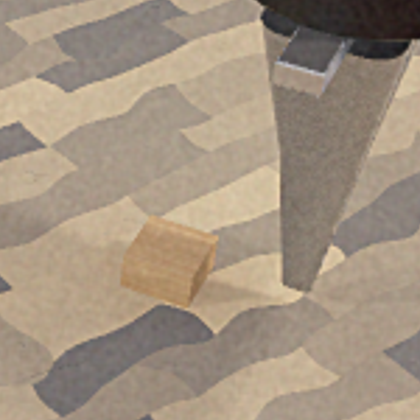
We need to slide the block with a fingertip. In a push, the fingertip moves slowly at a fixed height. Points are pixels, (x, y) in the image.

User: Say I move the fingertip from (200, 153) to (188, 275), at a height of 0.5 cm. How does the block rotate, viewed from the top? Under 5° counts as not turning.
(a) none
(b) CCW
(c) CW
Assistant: c
